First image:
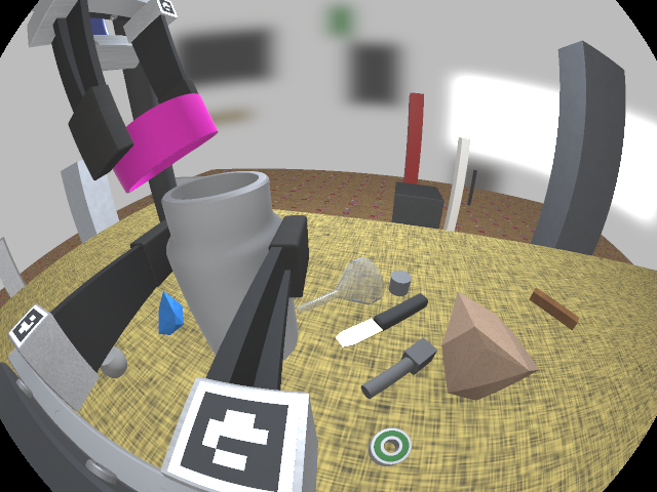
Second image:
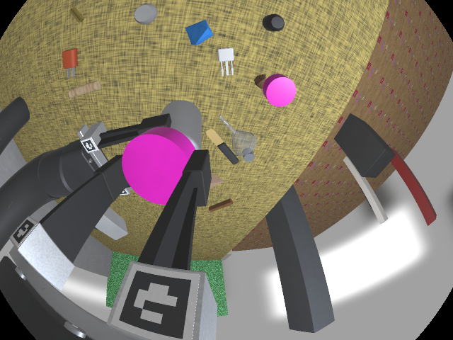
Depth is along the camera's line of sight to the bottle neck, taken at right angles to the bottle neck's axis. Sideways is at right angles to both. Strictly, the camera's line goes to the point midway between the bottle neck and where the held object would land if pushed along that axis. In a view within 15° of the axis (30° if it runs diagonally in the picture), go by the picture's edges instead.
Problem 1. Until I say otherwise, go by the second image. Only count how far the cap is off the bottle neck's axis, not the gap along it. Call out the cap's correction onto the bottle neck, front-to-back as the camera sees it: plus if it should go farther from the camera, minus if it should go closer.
+23.6 mm
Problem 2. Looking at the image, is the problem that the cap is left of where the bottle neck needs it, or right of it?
It's left of it.
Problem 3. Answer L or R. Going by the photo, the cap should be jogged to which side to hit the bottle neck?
R
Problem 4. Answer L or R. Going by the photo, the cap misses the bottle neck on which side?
L
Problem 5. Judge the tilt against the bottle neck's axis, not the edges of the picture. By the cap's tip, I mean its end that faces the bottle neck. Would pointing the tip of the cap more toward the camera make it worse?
No
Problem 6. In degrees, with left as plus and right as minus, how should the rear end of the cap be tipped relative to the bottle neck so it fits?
-14°
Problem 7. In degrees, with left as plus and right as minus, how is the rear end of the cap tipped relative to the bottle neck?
+14°
